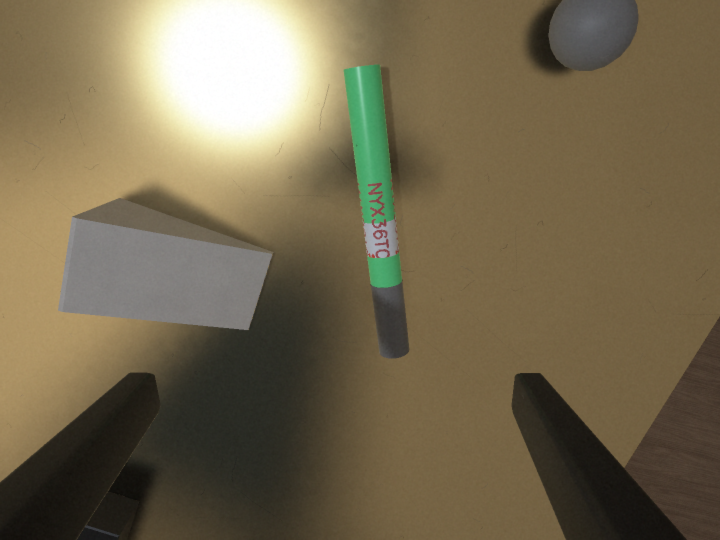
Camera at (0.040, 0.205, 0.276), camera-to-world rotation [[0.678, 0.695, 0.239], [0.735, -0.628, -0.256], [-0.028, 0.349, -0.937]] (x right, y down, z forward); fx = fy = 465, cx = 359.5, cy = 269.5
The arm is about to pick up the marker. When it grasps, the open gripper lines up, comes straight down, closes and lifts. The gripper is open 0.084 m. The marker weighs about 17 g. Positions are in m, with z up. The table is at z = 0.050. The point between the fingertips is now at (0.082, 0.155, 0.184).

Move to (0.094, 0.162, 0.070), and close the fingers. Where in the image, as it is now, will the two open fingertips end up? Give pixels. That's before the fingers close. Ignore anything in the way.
(291, 254) and (471, 252)

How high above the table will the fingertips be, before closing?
0.020 m

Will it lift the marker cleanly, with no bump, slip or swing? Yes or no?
No

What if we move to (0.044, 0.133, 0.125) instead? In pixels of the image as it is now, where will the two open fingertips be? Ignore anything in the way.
(106, 256) and (346, 254)

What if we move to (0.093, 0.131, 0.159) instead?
(170, 409) and (445, 410)

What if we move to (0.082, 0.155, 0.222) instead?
(54, 531) and (582, 537)

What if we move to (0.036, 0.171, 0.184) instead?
(30, 206) and (439, 201)

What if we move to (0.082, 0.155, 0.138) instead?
(217, 308) and (473, 307)

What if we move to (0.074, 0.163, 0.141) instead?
(211, 279) and (478, 277)
